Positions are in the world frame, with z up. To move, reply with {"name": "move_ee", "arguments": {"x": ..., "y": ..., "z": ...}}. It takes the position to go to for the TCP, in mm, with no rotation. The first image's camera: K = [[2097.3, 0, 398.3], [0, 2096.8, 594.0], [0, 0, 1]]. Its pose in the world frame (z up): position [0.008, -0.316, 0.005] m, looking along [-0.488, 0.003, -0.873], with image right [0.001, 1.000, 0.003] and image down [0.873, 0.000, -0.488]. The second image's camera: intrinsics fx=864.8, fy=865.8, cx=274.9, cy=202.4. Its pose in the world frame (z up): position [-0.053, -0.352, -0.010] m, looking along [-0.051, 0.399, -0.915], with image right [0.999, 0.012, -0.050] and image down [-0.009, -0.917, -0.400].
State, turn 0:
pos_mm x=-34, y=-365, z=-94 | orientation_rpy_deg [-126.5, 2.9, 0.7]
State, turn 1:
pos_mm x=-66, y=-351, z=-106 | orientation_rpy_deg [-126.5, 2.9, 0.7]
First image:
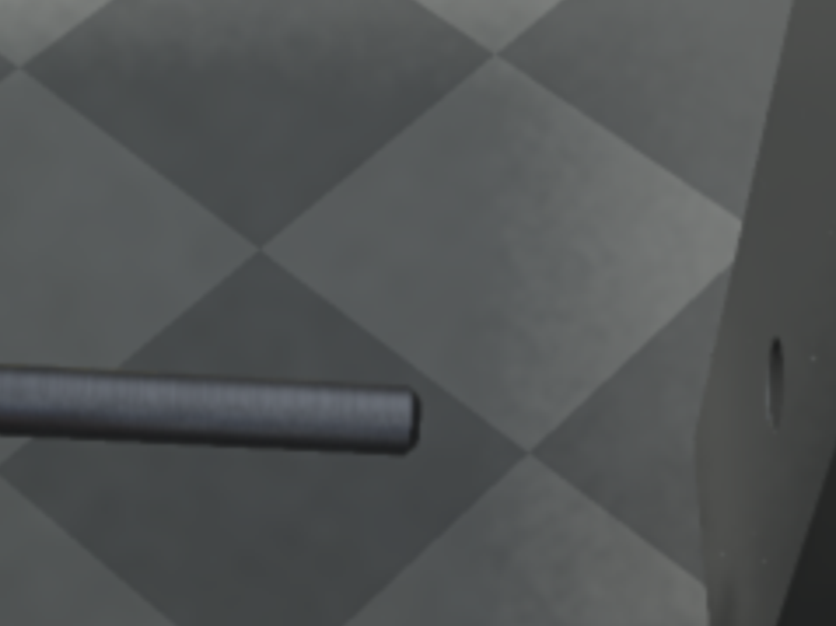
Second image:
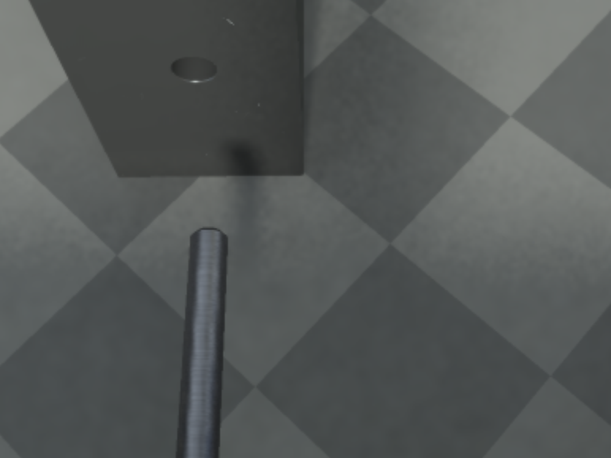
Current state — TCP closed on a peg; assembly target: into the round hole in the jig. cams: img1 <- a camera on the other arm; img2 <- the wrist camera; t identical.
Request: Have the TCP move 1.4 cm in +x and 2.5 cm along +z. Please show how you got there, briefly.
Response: Now at x=-66, y=-351, z=-106
Move by x=14, y=0, z=25
x: -66 + 14 = -52
y: -351 + 0 = -351
z: -106 + 25 = -81
=> {"name": "move_ee", "arguments": {"x": -52, "y": -351, "z": -81}}

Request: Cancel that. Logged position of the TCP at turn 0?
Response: x=-34, y=-365, z=-94
